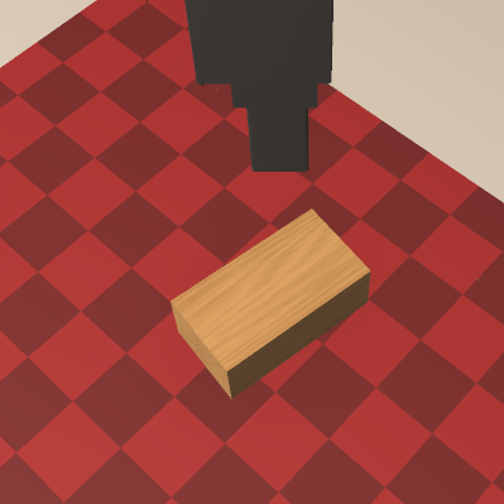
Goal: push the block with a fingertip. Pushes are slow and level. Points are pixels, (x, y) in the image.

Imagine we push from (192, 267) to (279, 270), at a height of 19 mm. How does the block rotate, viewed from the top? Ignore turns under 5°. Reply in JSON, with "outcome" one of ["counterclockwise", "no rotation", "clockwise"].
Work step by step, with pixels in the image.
In the image, it goes mostly right.
The center of mass is at (272, 301).
The push's line passes above the center of mass.
Pushing right, above the center of mass, turns it clockwise.
Answer: {"outcome": "clockwise"}
